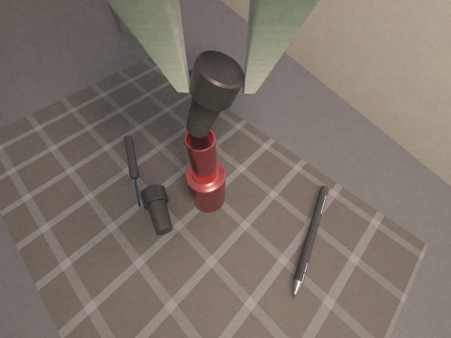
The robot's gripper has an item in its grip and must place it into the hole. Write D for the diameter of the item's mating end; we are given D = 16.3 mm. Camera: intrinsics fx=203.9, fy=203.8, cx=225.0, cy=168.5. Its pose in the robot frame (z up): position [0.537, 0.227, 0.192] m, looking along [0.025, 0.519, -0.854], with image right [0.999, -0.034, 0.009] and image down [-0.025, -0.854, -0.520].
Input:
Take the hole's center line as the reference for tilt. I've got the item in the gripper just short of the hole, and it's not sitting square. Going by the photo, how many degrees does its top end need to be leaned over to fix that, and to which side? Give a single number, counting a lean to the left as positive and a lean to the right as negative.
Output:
20°
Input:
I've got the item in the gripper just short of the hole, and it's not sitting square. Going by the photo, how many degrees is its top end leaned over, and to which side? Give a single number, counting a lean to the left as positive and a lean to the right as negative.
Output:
-20°
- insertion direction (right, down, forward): [-0.01, 0.52, 0.85]
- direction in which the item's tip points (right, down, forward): [-0.36, 0.45, 0.82]
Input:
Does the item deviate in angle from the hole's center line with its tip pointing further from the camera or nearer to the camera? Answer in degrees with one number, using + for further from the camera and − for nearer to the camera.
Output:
+6
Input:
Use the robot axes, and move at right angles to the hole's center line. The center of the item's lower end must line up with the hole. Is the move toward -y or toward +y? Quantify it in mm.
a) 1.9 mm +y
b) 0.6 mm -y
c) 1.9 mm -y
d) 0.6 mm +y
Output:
c
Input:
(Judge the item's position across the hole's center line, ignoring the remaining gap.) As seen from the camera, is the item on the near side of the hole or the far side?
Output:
far
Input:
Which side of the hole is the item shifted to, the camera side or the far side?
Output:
The far side, 2.0 mm.
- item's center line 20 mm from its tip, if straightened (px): [193, 101]
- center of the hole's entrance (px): [199, 138]
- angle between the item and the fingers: 21°
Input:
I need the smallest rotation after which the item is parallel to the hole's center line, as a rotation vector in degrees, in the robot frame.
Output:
[-3, -20, 0]
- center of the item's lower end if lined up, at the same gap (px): [198, 130]
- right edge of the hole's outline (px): [213, 136]
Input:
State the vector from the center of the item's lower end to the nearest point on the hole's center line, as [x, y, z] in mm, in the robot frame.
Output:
[0.7, -1.9, 0.0]
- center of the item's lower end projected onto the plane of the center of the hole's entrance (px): [198, 135]
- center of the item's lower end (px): [197, 128]
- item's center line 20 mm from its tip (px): [207, 104]
